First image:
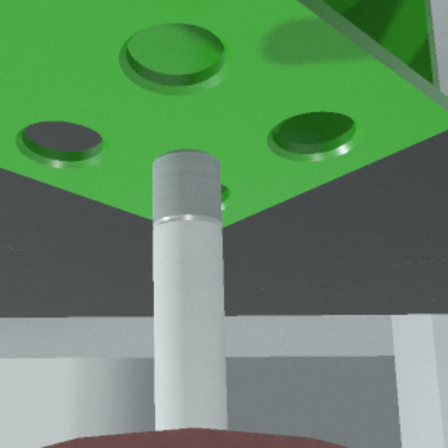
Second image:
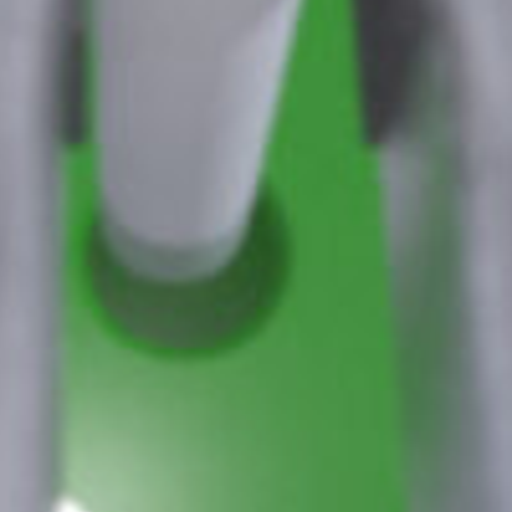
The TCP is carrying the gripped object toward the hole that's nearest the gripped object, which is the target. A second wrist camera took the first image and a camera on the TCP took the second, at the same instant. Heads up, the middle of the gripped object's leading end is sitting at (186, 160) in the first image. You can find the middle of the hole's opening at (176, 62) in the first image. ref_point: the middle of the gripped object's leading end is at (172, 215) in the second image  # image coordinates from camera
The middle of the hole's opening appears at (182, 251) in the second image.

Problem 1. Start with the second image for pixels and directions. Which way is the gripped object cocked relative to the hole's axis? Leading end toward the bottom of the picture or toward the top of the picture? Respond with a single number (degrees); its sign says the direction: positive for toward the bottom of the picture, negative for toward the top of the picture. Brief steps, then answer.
Leading end at (172, 215)
30 mm back along its center line: (184, 102)
If it were straight, that would be at (193, 149)
The difference has a component of 46.5 px toward the top of the picture
At about 13.3 px/mm, that's 46.5 / 13.3 = 3.5 mm
Its rear end leans asin(3.5 / 30) = 7° that way, so its leading end points toward the bottom of the picture
Answer: 7

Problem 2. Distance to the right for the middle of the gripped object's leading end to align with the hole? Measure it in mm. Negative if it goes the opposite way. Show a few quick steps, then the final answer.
Leading end at (172, 215), hole at (182, 251)
Gap along the axis ≈ 21.5 mm
Pushed straight in, it lands at (161, 250)
Its miss has a component of 20.9 px to the left
Scale that way ≈ 9.96 px/mm
Offset = 20.9 / 9.96 = 2.1 mm
Answer: 2.1

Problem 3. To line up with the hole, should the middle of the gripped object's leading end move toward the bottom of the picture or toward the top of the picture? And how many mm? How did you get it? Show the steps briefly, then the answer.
Leading end at (172, 215), hole at (182, 251)
Gap along the axis ≈ 21.5 mm
Pushed straight in, it lands at (161, 250)
Its miss has a component of 0.7 px toward the top of the picture
Scale that way ≈ 9.8 px/mm
Offset = 0.7 / 9.8 = 0.1 mm
Answer: down, 0.1 mm

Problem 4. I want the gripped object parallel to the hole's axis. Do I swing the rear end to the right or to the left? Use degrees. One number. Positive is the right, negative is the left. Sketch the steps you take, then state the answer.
Leading end at (172, 215)
30 mm back along its center line: (184, 102)
If it were straight, that would be at (193, 149)
The difference has a component of 9.0 px to the left
At about 13.63 px/mm, that's 9.0 / 13.63 = 0.7 mm
Its rear end leans asin(0.7 / 30) = 1° that way, so its leading end points to the right
Answer: 1

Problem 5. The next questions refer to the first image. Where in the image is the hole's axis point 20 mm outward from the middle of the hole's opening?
(175, 153)

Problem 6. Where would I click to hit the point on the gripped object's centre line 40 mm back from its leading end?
(190, 372)

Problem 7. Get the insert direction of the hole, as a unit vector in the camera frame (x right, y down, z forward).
[0.00, -0.96, 0.27]

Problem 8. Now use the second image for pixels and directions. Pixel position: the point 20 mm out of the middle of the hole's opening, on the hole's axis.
(195, 219)

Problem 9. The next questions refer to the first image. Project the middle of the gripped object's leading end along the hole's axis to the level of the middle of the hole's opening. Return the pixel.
(186, 62)
